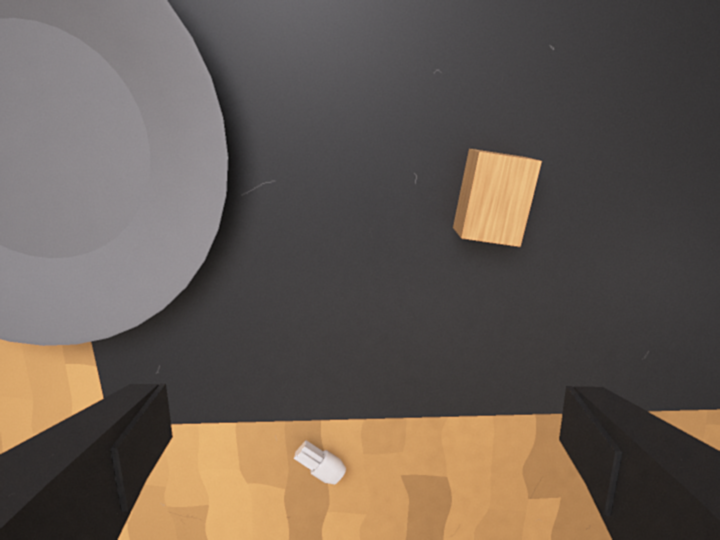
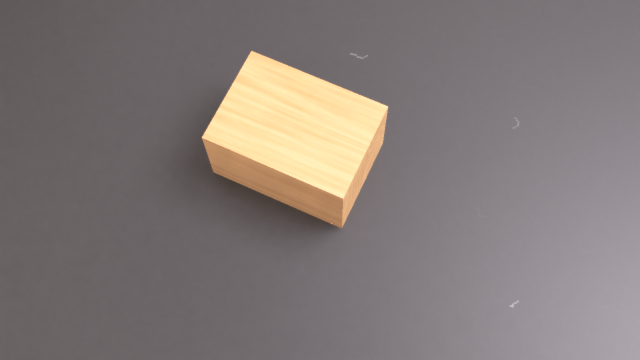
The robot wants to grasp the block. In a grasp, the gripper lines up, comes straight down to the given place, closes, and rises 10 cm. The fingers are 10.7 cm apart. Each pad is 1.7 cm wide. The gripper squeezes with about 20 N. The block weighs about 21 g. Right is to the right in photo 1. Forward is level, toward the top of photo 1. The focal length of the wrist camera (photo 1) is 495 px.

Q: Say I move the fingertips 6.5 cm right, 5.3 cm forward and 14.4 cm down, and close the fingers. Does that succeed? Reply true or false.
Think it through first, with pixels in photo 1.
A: Open fingertips: (388, 165) and (595, 165)
Their height above the table: 1.5 cm
Way in: clear.
The fingers overlap it by 1.1 cm from their tips.
Width at the pads: 3.1 cm
Once gripped, the pads press on it head-on.
Weight: about 21 g
Center of mass: (494, 196), 1.7 cm horizontally from the middle of where it's gripped
The pads can hold that.
Answer: true

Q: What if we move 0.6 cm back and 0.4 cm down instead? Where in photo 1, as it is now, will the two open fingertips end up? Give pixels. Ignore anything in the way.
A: (177, 419) and (554, 421)

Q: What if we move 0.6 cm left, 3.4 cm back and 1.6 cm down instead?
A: (182, 473) and (511, 475)

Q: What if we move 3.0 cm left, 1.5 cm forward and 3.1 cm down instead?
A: (109, 315) and (438, 317)

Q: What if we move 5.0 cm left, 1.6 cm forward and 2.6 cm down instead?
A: (35, 317) and (375, 319)
